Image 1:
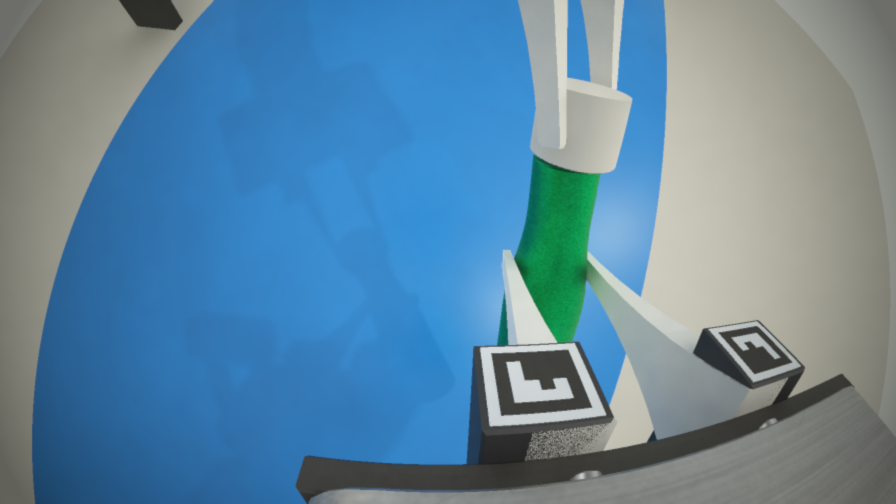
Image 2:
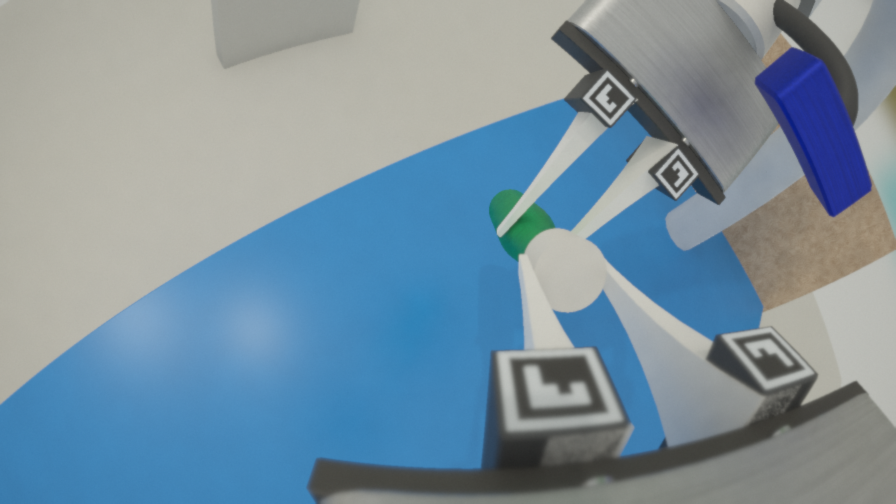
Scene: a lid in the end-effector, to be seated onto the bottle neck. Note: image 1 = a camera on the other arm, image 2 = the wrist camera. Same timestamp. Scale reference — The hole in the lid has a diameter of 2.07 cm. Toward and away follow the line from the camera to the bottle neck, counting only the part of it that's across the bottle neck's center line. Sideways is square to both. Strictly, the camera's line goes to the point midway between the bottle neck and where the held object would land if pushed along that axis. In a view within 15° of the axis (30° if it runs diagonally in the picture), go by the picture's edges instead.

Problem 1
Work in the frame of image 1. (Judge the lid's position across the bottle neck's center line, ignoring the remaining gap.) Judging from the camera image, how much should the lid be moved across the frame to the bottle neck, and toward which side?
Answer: 1.3 mm toward the left
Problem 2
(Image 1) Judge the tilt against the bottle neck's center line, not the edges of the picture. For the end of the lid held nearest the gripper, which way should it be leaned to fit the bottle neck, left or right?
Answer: left
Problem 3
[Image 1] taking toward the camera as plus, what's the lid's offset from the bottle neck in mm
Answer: +2.1 mm
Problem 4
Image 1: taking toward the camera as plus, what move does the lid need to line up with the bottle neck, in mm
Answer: -2.1 mm
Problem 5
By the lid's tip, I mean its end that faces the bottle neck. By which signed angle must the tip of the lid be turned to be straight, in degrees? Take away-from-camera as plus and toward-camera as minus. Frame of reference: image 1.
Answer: -3°
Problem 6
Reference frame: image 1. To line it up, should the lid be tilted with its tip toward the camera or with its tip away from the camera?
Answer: Tilt it 3° with its tip toward the camera.
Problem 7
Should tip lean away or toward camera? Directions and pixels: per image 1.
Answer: toward
